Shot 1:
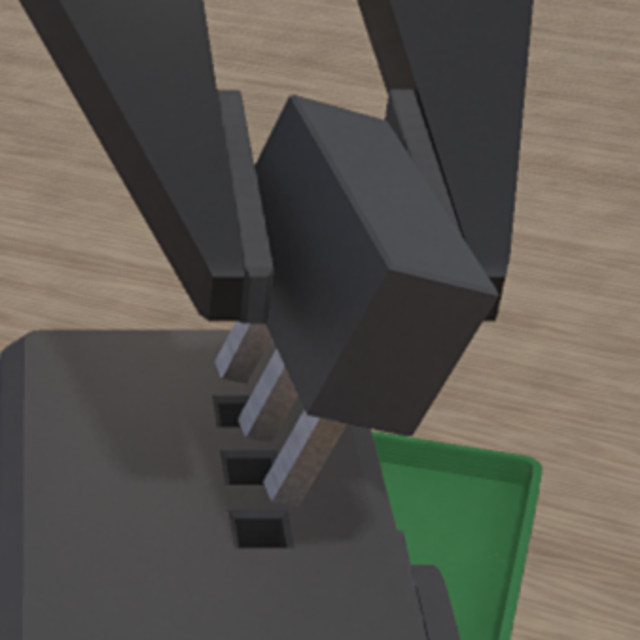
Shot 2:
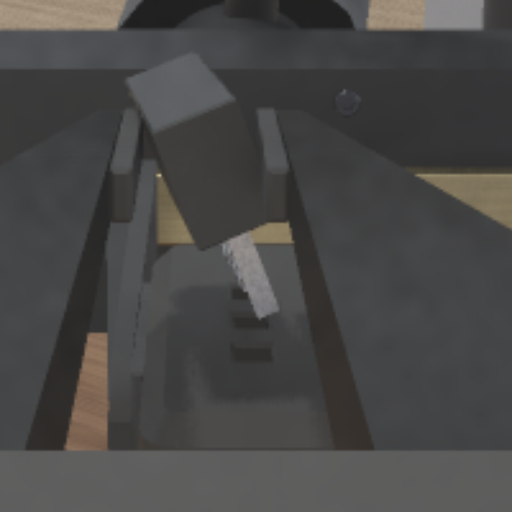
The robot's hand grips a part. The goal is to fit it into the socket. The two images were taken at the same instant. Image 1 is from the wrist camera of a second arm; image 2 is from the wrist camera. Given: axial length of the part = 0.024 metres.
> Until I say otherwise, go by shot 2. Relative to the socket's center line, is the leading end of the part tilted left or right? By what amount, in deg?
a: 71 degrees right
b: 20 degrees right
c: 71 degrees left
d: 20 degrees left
b
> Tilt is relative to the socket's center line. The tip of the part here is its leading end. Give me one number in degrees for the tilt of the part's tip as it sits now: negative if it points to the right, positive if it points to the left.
-20°
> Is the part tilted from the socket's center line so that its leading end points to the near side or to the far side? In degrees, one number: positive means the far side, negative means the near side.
+2
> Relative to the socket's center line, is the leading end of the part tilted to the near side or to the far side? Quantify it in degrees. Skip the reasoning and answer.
2 degrees to the far side
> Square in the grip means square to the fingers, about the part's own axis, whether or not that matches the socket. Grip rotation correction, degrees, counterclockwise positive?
-10°
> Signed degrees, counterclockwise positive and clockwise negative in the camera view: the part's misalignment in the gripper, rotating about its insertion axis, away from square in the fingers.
10°
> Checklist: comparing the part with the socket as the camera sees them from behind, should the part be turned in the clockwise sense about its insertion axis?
Yes
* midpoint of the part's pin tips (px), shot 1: [254, 431]
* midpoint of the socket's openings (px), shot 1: [251, 467]
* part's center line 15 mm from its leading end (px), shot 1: [336, 283]
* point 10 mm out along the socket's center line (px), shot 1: [260, 368]
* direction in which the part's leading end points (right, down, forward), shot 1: [-0.35, 0.76, 0.55]
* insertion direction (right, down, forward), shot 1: [0.00, 0.80, 0.60]
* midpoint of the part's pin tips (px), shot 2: [251, 283]
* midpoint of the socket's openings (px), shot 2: [251, 320]
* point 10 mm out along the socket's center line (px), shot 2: [251, 234]
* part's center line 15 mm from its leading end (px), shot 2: [204, 162]
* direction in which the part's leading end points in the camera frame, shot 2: [0.35, 0.91, 0.21]
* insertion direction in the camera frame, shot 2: [0.00, 0.98, 0.20]
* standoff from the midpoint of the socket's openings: 4 mm
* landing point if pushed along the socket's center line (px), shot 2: [251, 318]
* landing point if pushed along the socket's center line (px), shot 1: [251, 470]
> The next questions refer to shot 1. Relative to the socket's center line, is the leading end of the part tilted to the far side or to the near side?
near side
